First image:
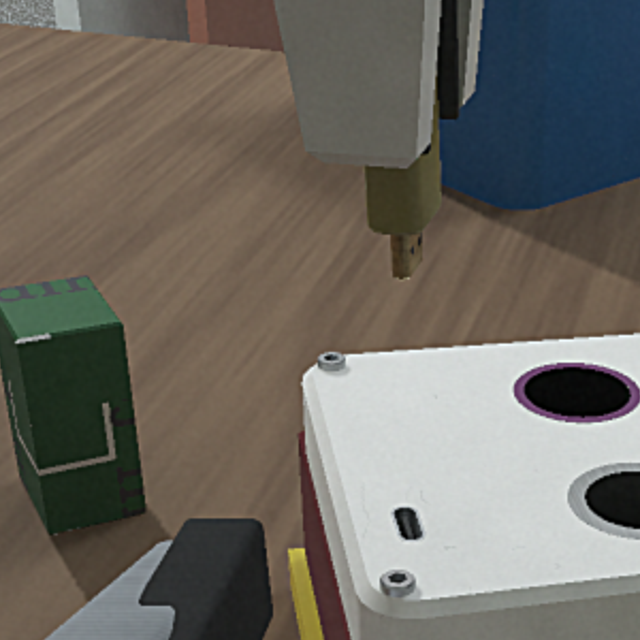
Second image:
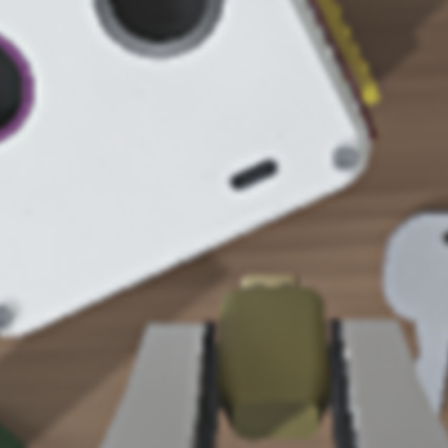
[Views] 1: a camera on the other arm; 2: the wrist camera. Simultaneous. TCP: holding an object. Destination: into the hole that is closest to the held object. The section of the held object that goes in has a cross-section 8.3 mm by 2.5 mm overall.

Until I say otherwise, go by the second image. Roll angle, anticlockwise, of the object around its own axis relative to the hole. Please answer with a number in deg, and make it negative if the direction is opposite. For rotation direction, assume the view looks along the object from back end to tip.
-25
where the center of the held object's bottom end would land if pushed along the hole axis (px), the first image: [410, 531]
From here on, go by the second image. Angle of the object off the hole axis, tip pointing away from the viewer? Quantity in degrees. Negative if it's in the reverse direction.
-2
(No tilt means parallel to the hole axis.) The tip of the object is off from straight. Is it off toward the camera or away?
toward
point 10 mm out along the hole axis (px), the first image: [407, 465]
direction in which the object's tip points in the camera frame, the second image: [-0.01, -0.32, 0.95]
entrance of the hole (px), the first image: [408, 523]
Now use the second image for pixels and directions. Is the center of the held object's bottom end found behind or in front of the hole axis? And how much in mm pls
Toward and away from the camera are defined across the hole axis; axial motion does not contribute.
in front, 1 mm
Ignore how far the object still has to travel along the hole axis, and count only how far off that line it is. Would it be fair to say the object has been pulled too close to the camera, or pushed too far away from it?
pulled
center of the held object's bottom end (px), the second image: [272, 282]
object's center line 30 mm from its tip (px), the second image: [274, 416]
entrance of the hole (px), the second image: [253, 175]
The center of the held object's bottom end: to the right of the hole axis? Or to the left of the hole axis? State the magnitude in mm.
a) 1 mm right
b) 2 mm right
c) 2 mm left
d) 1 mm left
b
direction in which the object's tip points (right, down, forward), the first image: [-0.03, 0.86, 0.51]
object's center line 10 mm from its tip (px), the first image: [404, 195]
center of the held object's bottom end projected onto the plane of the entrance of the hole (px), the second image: [264, 170]
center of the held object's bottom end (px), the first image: [407, 269]
